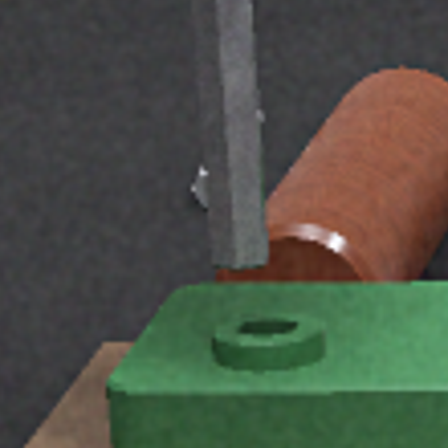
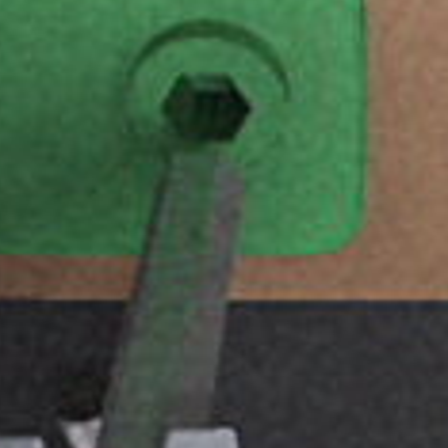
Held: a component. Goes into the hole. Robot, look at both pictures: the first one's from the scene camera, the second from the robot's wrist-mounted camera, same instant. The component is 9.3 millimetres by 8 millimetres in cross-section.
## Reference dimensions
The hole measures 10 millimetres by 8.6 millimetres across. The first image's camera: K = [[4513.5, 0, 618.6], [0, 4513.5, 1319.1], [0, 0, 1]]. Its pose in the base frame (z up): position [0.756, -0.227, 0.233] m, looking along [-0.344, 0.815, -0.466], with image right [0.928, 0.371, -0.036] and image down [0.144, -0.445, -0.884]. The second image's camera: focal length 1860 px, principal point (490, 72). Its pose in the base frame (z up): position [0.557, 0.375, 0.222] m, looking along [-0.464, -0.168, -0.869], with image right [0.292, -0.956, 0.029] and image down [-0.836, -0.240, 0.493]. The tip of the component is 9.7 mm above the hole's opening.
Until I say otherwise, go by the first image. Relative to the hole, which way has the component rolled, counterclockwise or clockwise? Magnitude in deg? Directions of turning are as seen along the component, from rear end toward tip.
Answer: Counterclockwise, 3 degrees
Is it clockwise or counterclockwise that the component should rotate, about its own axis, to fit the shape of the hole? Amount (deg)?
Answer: Clockwise, 3 degrees
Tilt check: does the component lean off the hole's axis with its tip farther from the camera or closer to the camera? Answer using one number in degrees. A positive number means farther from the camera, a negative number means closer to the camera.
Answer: 0
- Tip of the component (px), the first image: (241, 264)
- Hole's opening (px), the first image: (267, 327)
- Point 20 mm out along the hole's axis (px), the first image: (258, 193)
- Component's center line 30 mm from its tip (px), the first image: (225, 59)
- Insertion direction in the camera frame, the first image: [0.04, 0.88, 0.47]
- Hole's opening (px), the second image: (206, 108)
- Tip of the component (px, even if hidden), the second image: (200, 183)
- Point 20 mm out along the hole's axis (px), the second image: (184, 212)
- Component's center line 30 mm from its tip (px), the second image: (165, 366)
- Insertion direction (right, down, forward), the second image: [-0.03, -0.49, 0.87]
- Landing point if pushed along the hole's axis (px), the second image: (210, 134)
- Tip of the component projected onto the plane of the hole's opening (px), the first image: (245, 328)
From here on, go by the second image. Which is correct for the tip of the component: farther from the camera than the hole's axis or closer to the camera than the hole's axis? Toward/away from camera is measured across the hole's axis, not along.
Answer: Farther
